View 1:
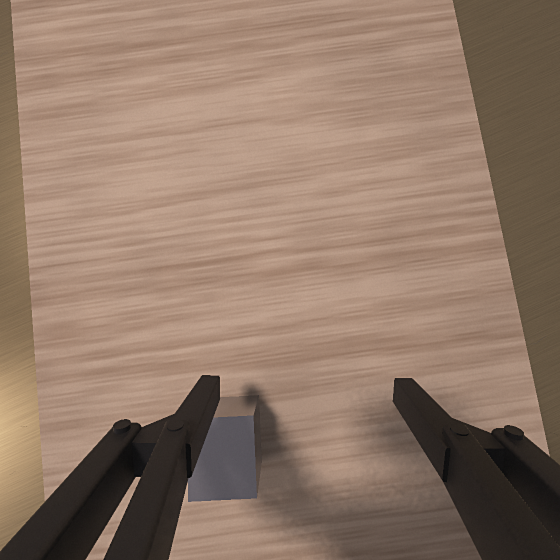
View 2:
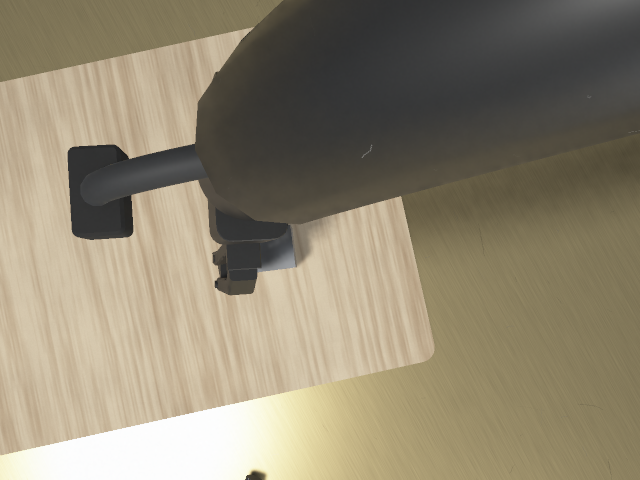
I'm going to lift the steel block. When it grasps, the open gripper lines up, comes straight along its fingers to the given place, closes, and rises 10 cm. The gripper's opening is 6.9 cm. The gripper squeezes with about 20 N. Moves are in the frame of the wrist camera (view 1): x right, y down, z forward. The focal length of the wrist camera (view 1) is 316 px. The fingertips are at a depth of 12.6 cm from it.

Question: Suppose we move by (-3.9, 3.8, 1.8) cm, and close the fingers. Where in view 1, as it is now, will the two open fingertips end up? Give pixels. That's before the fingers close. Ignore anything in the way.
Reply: (142, 456) and (293, 459)

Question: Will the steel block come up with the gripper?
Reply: Yes

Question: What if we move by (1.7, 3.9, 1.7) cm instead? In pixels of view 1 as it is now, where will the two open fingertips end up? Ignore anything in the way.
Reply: (264, 462) and (418, 464)

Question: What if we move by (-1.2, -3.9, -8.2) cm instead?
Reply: (23, 308) and (519, 314)

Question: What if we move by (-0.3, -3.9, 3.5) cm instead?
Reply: (227, 287) and (363, 289)

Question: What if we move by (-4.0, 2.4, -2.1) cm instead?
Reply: (85, 482) and (293, 485)

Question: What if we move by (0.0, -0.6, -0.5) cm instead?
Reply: (217, 375) and (398, 378)

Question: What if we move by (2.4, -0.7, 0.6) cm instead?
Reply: (279, 366) and (444, 368)

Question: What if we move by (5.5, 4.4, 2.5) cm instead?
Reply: (345, 462) and (491, 464)
